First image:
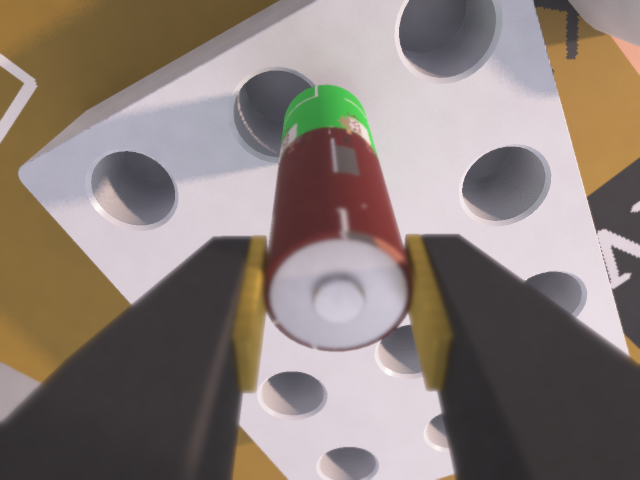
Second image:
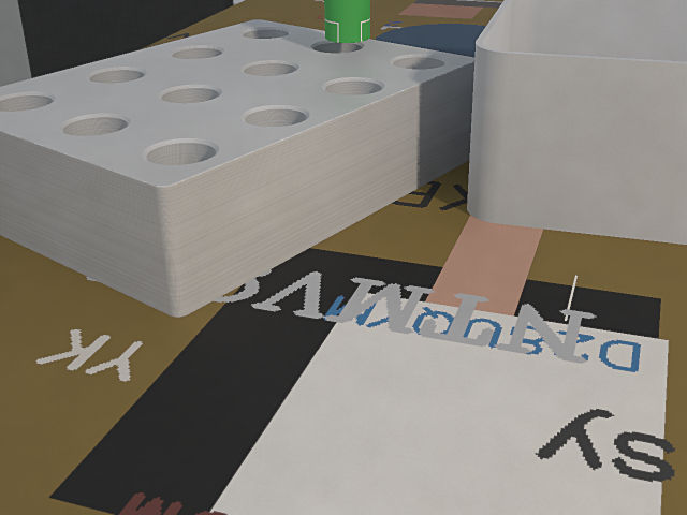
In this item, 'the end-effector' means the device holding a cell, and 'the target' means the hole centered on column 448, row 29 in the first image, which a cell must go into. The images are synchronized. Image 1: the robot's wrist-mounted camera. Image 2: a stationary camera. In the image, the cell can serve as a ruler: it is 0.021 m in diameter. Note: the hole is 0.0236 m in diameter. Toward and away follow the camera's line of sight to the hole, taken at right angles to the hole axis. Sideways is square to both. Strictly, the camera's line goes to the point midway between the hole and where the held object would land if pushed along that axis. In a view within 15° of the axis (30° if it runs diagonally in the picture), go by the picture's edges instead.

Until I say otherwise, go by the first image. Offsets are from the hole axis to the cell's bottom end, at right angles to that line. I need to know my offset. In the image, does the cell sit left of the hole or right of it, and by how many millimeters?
Left of it, 36.4 mm

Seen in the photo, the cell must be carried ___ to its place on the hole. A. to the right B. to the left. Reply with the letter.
A

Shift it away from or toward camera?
Toward

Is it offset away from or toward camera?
Away

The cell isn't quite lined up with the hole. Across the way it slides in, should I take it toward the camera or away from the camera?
toward
